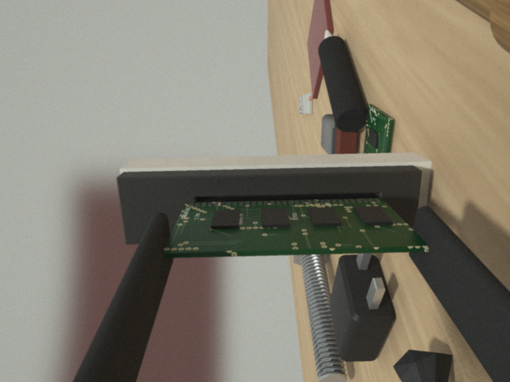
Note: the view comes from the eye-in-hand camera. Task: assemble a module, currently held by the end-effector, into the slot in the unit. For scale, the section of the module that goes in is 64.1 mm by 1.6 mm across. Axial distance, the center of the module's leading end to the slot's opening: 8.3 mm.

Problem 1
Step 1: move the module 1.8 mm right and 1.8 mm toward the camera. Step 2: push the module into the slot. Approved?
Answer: Not yet. That move goes the wrong way. Shift the module 1.8 mm right and 1.8 mm away from the camera. Then push it straight in.

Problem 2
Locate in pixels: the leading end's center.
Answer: [283, 202]

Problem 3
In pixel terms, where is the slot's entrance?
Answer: [288, 198]

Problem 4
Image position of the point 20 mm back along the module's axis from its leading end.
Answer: [289, 226]

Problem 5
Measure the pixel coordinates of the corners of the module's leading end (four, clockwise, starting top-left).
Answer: [189, 202], [377, 198], [377, 202], [189, 207]

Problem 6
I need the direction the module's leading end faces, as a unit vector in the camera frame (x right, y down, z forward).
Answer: [-0.02, -0.31, 0.95]

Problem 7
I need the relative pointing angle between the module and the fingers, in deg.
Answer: 7

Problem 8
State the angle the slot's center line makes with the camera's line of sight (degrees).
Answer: 20

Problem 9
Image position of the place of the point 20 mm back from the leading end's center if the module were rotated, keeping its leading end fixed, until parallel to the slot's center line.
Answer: [289, 226]

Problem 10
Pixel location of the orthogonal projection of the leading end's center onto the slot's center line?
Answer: [290, 206]

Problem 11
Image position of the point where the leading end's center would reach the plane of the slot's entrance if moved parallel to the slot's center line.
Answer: [281, 194]
